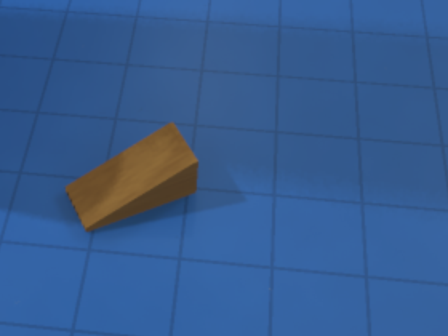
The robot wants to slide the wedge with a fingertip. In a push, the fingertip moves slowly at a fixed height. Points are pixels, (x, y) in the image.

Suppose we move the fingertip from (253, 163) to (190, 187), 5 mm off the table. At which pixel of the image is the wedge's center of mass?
(144, 176)

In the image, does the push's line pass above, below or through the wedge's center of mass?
Below it

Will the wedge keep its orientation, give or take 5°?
No.
